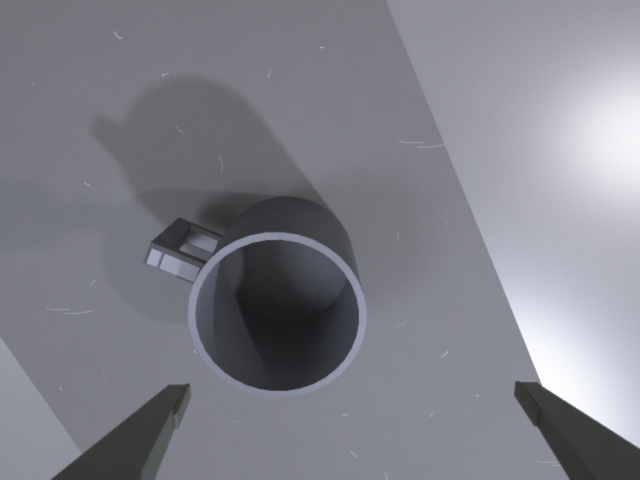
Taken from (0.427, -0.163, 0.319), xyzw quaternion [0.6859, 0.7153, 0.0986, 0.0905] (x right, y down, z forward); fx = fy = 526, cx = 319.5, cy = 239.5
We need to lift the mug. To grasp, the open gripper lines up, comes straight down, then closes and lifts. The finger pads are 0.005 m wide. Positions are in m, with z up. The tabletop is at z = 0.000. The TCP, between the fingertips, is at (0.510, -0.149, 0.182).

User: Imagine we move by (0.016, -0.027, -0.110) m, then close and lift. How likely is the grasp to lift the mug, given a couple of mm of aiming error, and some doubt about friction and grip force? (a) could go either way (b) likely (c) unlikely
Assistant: b

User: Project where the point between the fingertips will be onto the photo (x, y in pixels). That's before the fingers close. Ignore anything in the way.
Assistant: (282, 297)

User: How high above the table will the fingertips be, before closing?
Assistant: 0.072 m

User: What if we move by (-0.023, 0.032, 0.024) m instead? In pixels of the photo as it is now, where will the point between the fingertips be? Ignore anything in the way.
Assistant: (500, 361)

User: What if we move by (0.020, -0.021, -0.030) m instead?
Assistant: (286, 392)

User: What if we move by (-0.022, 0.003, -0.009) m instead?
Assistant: (366, 308)
